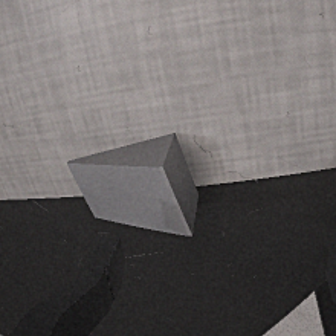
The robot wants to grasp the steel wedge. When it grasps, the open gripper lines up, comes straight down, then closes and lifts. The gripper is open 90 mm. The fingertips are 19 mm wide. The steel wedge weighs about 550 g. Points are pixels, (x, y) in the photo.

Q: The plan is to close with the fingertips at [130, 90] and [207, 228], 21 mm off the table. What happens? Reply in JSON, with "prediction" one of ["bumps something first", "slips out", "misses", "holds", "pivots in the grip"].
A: {"prediction": "holds"}
